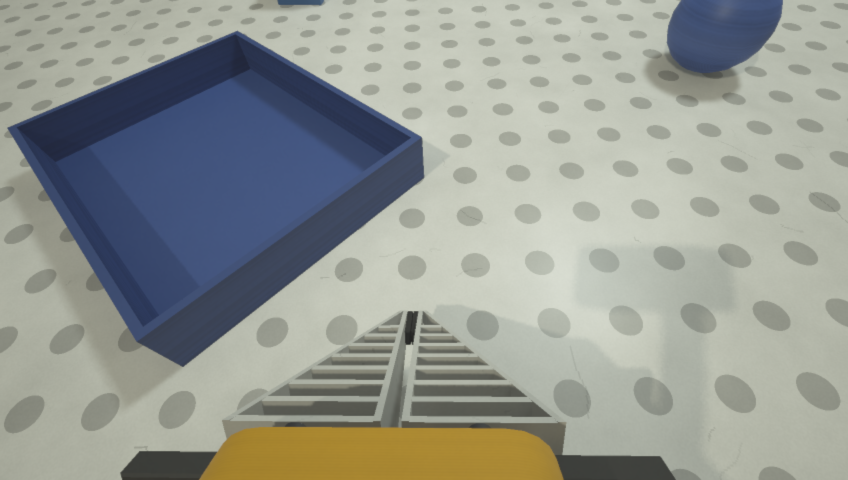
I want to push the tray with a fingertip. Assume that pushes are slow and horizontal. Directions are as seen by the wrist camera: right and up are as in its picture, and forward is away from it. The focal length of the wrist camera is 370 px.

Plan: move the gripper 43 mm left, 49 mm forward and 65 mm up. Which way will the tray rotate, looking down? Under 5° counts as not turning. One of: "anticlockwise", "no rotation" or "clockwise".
anticlockwise

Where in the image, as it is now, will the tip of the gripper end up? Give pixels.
[331, 170]

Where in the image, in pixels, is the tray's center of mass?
[223, 161]

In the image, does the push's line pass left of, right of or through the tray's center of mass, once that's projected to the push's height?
Right of it

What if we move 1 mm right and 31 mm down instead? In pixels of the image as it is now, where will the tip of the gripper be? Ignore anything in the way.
[415, 397]

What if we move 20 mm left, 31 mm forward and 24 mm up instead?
[371, 251]

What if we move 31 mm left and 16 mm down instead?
[332, 360]

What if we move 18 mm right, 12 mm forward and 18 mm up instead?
[457, 267]

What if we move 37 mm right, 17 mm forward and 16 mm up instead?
[500, 271]
